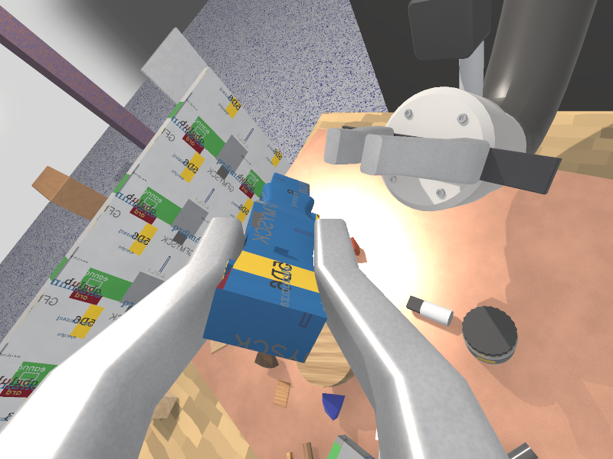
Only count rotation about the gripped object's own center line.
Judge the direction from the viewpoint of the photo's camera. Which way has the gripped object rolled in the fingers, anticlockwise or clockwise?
clockwise
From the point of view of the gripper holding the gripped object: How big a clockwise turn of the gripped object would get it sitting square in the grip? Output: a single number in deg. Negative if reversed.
-20
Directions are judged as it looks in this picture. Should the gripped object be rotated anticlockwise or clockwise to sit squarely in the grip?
anticlockwise
